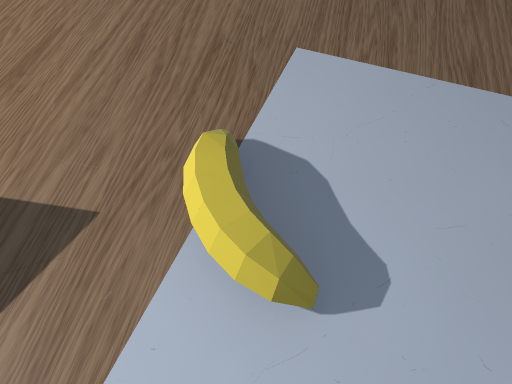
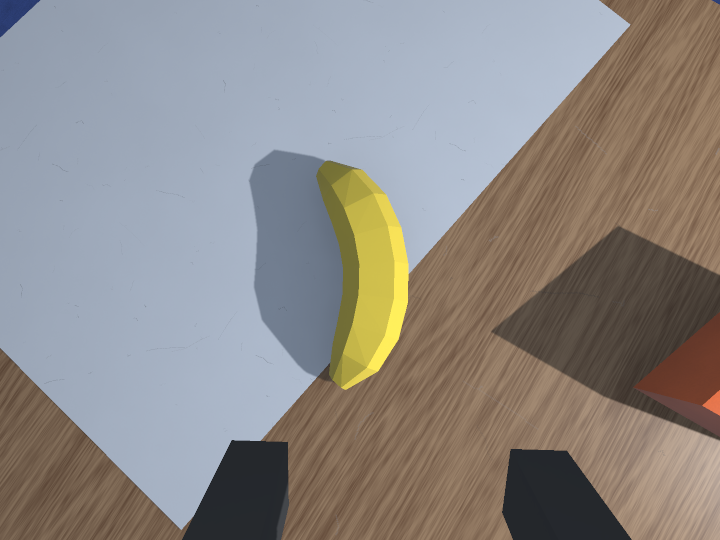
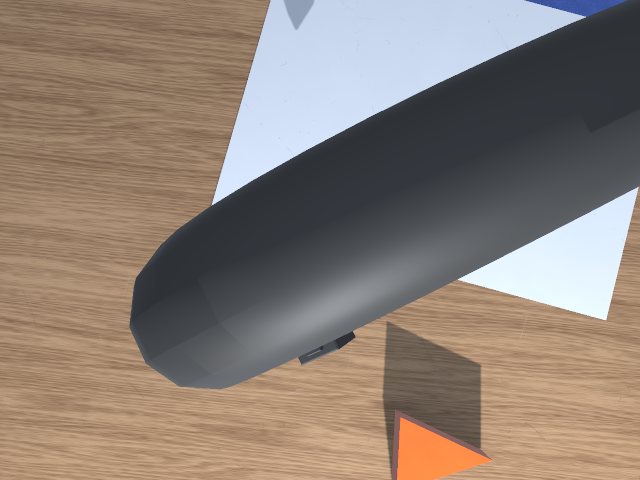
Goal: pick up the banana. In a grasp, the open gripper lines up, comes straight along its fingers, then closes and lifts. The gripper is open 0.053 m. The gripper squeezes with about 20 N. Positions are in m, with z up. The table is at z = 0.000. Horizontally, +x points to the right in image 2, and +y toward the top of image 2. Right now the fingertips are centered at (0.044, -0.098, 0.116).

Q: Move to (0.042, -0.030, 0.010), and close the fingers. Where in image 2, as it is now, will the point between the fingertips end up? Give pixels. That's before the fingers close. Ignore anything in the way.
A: (374, 260)

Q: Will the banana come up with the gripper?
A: Yes.

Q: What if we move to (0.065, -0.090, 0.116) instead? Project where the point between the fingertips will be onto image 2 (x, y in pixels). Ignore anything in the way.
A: (483, 442)

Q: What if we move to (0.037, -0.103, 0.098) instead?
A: (368, 468)

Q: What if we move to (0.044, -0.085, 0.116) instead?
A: (396, 419)

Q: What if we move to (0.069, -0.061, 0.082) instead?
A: (461, 322)

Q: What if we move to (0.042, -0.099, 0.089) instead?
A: (382, 444)

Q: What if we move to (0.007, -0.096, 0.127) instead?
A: (233, 487)
